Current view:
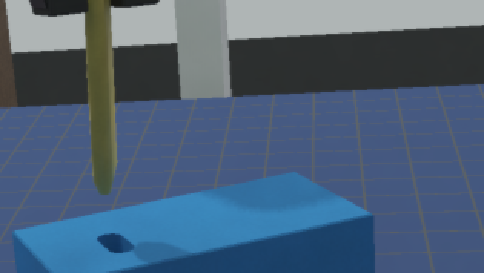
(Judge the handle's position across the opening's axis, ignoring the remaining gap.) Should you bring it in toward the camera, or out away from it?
In toward the camera
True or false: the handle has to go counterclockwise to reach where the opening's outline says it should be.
True.
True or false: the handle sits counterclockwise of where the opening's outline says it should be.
False.
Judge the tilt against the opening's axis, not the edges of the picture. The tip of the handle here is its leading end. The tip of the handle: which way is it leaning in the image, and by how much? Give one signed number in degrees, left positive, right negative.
2°
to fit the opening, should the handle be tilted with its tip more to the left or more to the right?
right
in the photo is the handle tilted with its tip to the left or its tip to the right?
left
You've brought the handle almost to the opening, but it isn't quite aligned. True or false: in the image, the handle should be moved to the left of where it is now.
False
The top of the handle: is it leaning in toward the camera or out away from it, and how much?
In toward the camera, 14 degrees
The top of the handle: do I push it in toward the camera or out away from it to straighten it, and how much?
Out away from the camera, 14 degrees
